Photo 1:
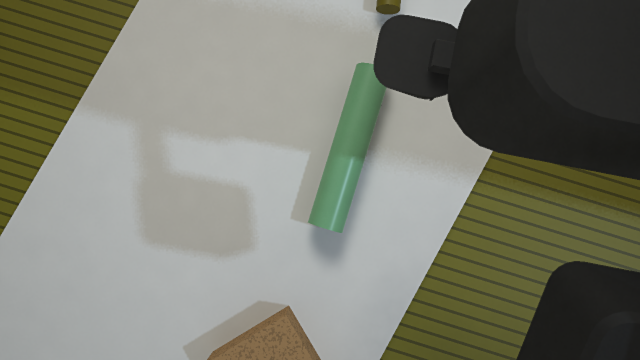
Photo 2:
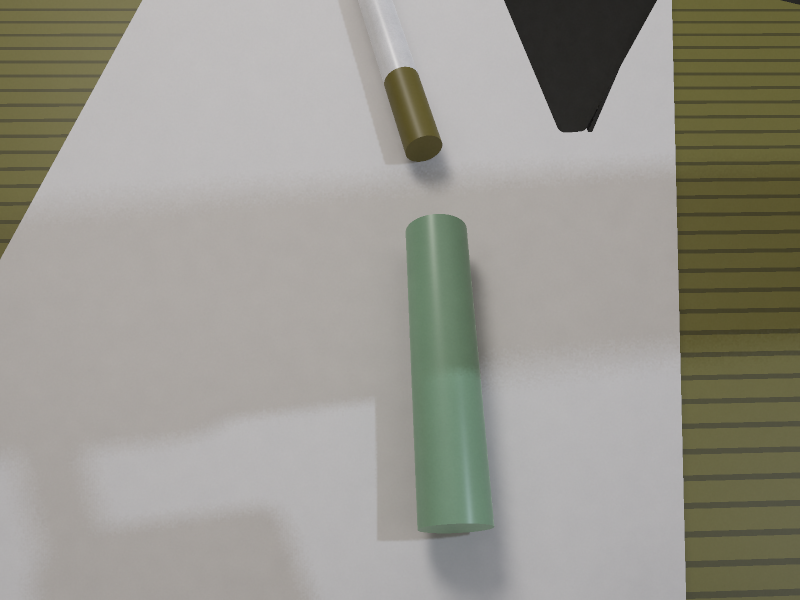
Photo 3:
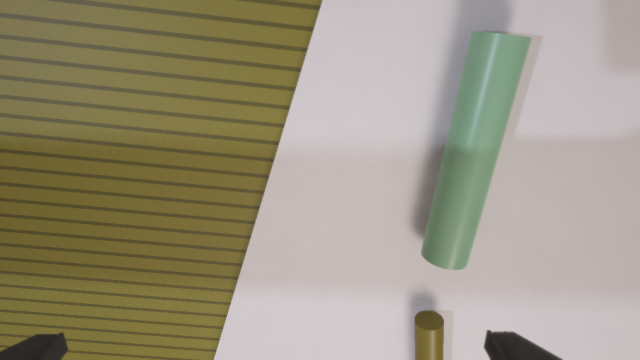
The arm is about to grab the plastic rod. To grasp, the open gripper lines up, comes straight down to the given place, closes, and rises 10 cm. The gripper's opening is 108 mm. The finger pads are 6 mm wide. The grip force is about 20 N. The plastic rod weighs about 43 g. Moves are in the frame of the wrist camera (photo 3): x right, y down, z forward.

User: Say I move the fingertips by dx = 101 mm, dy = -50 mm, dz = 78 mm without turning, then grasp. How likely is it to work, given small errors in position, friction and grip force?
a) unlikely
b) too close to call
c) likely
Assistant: b
